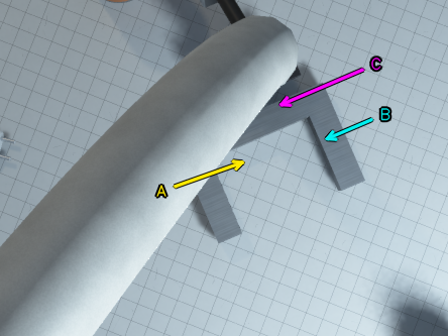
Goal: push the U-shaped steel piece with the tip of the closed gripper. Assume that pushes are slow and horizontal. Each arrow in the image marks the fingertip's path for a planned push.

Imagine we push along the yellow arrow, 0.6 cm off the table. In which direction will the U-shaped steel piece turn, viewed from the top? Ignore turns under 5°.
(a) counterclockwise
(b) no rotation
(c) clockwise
b
